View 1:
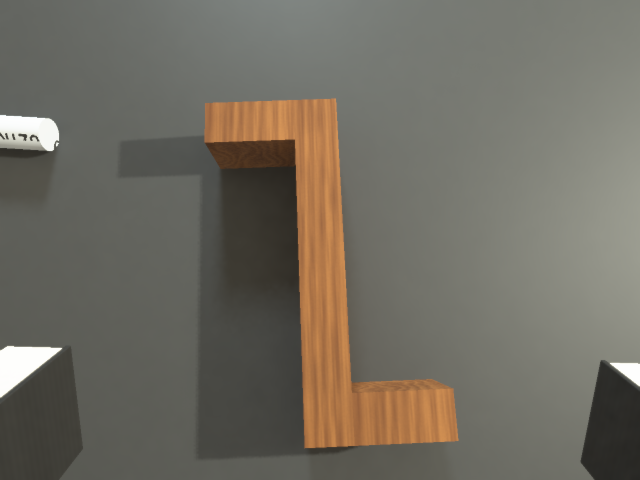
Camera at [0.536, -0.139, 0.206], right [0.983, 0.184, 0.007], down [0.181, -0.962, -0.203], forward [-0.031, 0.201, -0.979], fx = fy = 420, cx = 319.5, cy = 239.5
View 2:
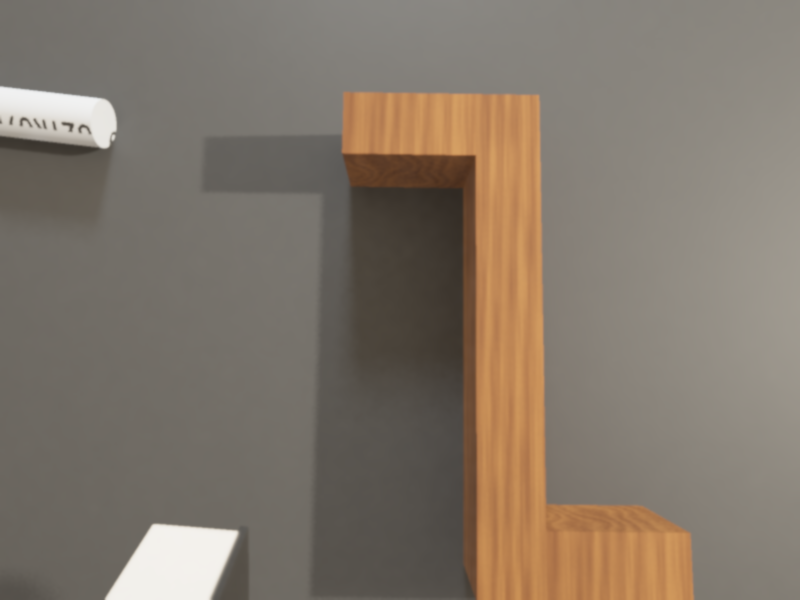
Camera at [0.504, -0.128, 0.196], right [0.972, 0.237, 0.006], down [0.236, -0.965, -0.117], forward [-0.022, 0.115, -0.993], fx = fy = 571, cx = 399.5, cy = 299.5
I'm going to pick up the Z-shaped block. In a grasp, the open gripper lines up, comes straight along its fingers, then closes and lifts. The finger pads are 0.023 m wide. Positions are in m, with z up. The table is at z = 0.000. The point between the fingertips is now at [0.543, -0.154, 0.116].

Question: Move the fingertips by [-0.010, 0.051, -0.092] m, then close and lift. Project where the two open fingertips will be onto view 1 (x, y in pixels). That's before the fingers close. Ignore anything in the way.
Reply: [206, 238] and [440, 245]

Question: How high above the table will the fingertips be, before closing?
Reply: 0.024 m

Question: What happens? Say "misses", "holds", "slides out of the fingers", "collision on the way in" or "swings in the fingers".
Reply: holds

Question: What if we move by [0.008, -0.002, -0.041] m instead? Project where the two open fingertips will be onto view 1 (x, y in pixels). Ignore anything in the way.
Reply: [179, 387] and [529, 396]

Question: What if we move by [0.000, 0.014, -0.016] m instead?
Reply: [132, 330] and [552, 342]

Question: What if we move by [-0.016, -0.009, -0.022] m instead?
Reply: [54, 407] and [467, 418]

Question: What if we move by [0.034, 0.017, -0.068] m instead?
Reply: [284, 336] and [566, 343]

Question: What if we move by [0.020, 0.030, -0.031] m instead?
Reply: [237, 284] and [595, 294]

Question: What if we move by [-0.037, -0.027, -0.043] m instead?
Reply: [10, 445] and [365, 455]
